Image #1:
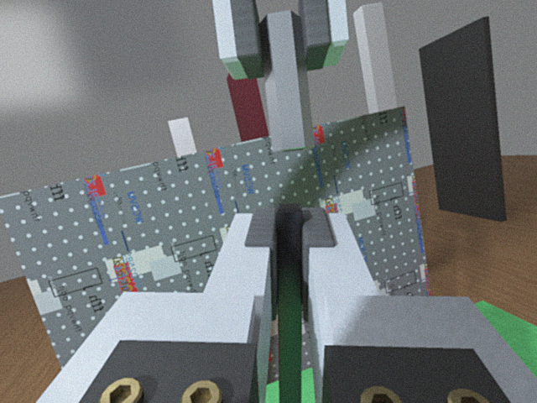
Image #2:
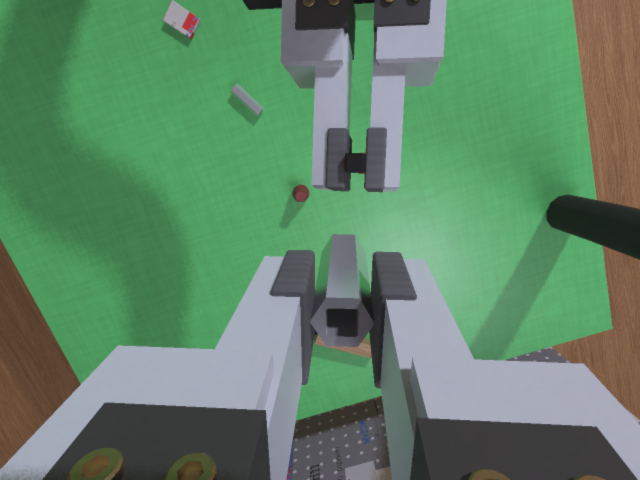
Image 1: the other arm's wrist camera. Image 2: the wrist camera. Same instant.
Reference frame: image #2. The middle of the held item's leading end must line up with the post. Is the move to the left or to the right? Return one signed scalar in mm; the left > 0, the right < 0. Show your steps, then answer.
Leading end at [343, 252], post at [354, 162]
Gap along the axis ≈ 11.4 mm
Pushed straight on, it lands at [347, 244]
Its miss has a component of 5.8 px to the left
Scale that way ≈ 3.03 px/mm
Offset = 5.8 / 3.03 = 1.9 mm
Final answer: -1.9
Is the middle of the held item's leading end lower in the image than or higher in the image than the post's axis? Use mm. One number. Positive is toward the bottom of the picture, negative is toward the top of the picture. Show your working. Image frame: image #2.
Leading end at [343, 252], post at [354, 162]
Gap along the axis ≈ 11.4 mm
Pushed straight on, it lands at [347, 244]
Its miss has a component of 81.5 px toward the bottom of the picture
Scale that way ≈ 3.03 px/mm
Offset = 81.5 / 3.03 = 26.9 mm
Final answer: +26.9
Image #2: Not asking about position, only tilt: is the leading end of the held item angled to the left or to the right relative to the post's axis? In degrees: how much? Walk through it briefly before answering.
Leading end at [343, 252]
30 mm back along its center line: [342, 299]
If it were straight, that would be at [329, 281]
The difference has a component of 13.2 px to the right
At about 4.29 px/mm, that's 13.2 / 4.29 = 3.1 mm
Its tail end leans asin(3.1 / 30) = 6° that way, so its leading end points to the left
Final answer: left, 6°
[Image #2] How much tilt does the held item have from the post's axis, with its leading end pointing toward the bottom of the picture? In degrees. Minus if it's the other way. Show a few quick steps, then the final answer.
Leading end at [343, 252]
30 mm back along its center line: [342, 299]
If it were straight, that would be at [329, 281]
The difference has a component of 18.2 px toward the bottom of the picture
At about 4.11 px/mm, that's 18.2 / 4.11 = 4.4 mm
Its tail end leans asin(4.4 / 30) = 8° that way, so its leading end points toward the top of the picture
Final answer: -8
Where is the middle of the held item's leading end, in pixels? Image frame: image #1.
[293, 150]
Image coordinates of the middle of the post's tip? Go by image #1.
[289, 206]
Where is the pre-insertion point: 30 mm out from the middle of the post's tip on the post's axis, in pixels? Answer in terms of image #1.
[288, 76]
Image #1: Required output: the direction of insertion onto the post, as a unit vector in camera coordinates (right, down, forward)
[0.02, 0.97, 0.24]
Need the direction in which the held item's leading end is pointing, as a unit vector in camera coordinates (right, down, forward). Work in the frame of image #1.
[0.12, 0.99, 0.09]
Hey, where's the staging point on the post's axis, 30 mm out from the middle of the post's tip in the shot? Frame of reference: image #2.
[344, 162]
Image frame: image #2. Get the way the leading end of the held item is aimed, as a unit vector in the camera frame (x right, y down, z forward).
[0.07, -0.34, 0.94]
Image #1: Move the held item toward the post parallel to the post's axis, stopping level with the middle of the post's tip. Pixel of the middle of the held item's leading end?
[293, 184]
